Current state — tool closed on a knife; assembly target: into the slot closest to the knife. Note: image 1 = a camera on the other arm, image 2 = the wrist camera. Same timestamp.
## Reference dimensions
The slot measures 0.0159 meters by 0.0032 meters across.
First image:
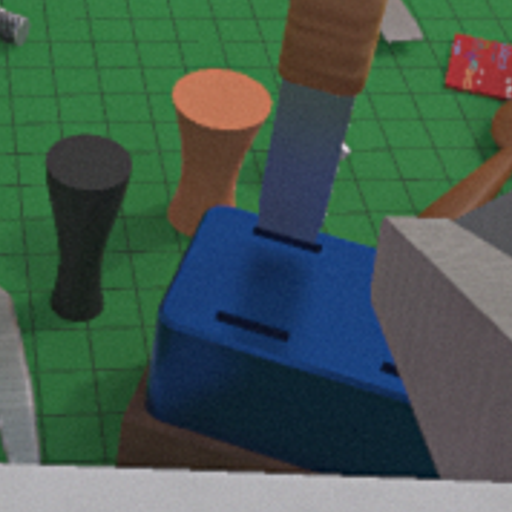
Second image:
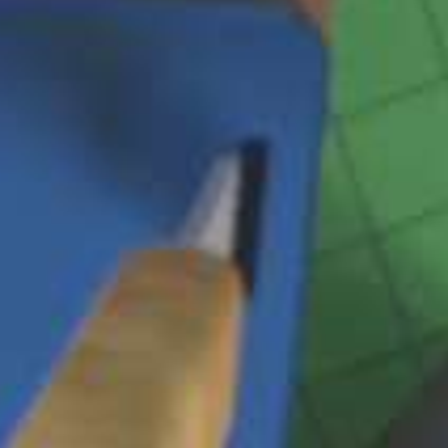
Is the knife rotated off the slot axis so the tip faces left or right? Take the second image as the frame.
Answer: Right

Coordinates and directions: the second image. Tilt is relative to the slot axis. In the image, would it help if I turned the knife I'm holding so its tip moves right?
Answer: No

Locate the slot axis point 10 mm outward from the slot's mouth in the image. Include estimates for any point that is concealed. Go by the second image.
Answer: [254, 241]

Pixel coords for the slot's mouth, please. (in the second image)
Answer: [247, 219]

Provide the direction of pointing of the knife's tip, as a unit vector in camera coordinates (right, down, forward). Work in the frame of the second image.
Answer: [0.13, -0.40, 0.90]

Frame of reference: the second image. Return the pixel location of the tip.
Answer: [227, 223]

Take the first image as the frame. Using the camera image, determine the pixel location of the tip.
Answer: [286, 233]

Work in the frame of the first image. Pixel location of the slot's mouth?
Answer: [286, 239]

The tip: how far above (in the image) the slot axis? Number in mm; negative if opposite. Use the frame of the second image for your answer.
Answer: 0.4

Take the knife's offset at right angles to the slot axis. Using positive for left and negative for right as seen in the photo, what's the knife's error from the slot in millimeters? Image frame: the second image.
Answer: +2.2 mm

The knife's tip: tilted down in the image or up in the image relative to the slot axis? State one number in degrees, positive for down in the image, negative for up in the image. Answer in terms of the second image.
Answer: 0

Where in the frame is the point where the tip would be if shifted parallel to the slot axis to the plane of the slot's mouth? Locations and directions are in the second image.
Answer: [225, 215]

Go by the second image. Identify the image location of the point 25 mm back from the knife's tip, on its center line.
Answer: [201, 281]

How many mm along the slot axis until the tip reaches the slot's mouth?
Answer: 3.6 mm

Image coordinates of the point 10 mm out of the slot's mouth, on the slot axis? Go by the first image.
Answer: [294, 206]

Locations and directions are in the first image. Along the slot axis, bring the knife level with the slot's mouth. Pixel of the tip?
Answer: [283, 245]

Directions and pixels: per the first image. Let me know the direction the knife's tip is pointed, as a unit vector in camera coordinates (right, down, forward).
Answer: [-0.02, 0.58, 0.81]

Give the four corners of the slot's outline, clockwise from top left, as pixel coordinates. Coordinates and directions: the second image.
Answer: [239, 136], [271, 138], [255, 300], [223, 297]

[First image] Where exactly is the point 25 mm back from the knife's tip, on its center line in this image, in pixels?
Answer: [303, 156]

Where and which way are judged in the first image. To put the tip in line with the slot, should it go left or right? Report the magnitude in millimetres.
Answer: 0.4 mm right

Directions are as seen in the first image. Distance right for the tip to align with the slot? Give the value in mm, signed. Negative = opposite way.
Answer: 0.4
